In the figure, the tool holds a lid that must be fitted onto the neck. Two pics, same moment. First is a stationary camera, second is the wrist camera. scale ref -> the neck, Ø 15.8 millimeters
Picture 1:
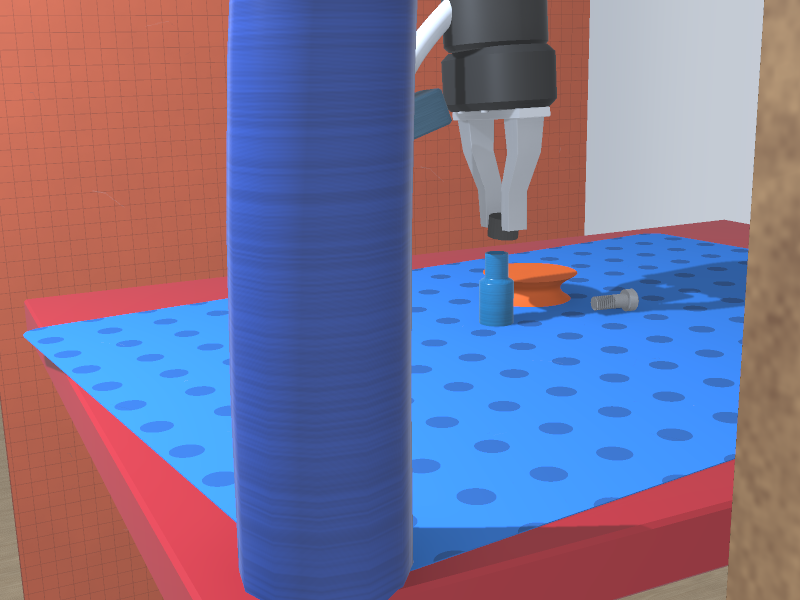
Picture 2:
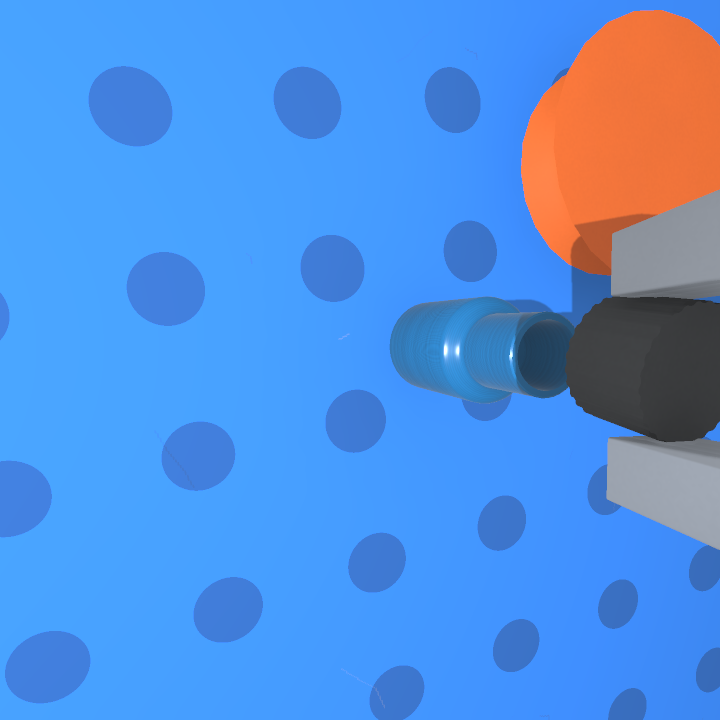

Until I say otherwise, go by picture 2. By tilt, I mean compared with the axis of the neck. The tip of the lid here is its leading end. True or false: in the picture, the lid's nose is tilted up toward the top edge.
True
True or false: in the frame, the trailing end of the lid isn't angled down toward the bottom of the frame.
False
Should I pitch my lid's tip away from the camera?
Yes.
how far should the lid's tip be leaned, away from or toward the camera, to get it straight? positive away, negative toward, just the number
+3°
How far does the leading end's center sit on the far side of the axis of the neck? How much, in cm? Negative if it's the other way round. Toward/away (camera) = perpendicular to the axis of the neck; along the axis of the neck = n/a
0.5
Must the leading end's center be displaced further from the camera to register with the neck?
no
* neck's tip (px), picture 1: [496, 252]
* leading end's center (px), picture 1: [502, 236]
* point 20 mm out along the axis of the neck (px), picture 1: [496, 223]
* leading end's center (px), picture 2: [615, 357]
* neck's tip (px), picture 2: [547, 355]
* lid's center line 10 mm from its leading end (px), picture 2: [670, 369]
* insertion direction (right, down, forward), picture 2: [-0.32, -0.08, 0.94]
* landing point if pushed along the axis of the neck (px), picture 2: [569, 353]
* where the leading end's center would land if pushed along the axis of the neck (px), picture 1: [502, 252]
